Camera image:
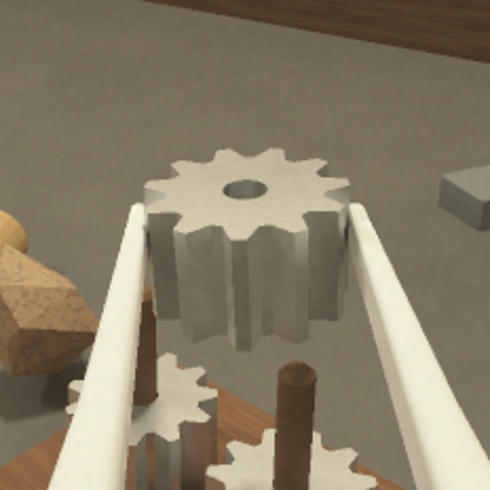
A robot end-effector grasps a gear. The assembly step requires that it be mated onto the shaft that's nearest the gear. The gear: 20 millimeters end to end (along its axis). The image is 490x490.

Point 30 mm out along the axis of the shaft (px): [305, 226]
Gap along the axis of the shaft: 18.5 mm
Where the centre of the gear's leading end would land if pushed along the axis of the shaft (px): [247, 380]
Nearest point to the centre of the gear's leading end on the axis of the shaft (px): [302, 283]
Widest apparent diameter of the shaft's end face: 26 px
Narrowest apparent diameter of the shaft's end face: 15 px

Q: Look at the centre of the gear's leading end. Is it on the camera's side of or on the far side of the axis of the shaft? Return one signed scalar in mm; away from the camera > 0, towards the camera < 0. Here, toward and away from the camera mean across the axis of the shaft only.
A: -4.4
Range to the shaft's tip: 18.6 cm
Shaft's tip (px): [297, 368]
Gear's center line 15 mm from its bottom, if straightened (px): [251, 217]

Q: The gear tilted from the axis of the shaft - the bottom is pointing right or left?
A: Right

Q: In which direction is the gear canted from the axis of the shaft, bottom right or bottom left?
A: Right
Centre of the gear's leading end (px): [249, 294]
